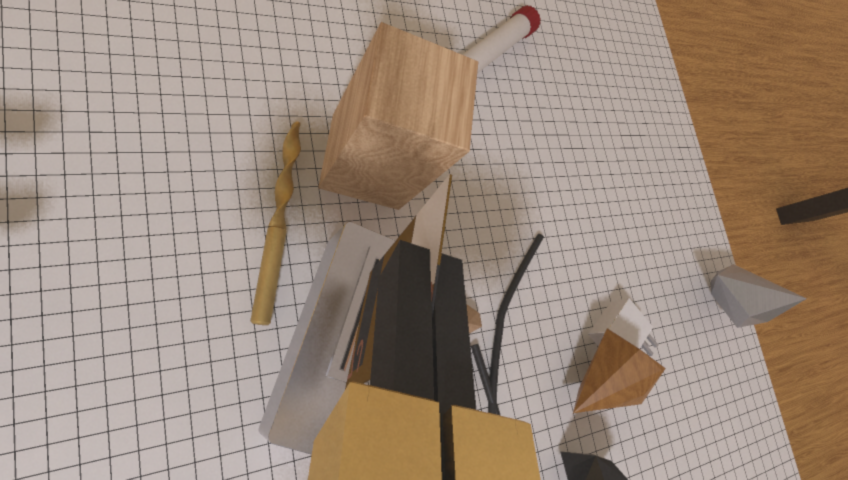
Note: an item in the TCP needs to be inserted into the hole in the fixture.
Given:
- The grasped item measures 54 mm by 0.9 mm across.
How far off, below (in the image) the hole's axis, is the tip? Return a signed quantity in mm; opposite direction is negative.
7.2

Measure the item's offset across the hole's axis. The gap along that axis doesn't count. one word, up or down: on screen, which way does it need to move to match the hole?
up

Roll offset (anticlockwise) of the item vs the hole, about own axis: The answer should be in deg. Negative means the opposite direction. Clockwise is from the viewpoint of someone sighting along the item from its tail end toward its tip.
4

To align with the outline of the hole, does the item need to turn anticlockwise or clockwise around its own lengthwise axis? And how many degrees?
Clockwise, 4°

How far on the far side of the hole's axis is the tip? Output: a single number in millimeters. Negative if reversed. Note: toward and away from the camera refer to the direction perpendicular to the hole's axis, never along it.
-9.8

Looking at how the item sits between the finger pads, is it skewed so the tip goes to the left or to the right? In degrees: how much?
0°

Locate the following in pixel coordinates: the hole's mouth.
(361, 311)

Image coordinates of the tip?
(358, 329)

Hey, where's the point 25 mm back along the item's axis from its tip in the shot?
(376, 312)

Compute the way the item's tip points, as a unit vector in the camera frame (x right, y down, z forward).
[-0.38, 0.41, 0.83]

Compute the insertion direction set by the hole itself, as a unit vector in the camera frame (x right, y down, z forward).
[-0.40, 0.24, 0.88]

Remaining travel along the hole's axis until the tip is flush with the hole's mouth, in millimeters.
19.3 mm

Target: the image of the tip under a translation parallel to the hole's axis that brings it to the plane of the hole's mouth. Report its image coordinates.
(346, 333)

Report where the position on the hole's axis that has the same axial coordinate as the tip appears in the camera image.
(374, 306)

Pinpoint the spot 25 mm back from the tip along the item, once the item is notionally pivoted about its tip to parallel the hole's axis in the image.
(377, 324)

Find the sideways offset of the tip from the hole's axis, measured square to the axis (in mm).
12.2 mm
